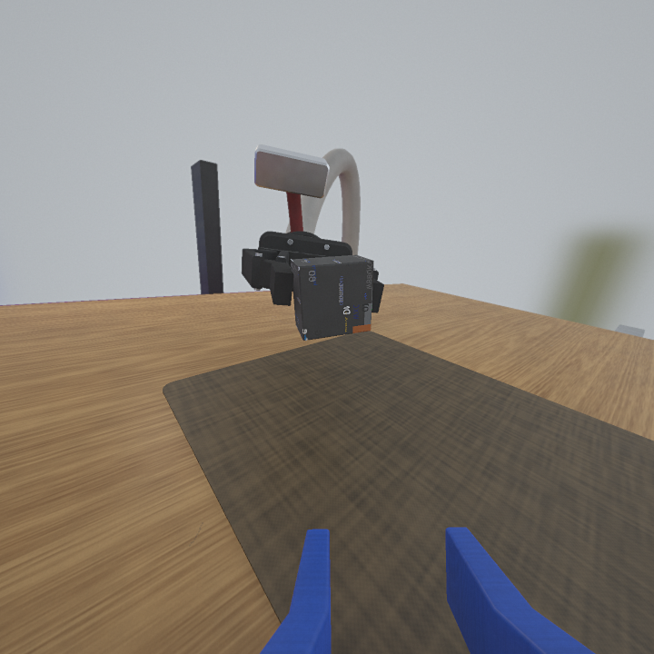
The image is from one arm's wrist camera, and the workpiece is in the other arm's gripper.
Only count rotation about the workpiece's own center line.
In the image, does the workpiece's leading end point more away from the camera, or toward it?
toward
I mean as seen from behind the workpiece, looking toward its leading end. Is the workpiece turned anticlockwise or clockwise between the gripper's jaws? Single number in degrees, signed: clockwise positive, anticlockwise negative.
+10
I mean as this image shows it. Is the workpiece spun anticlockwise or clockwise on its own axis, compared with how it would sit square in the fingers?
anticlockwise
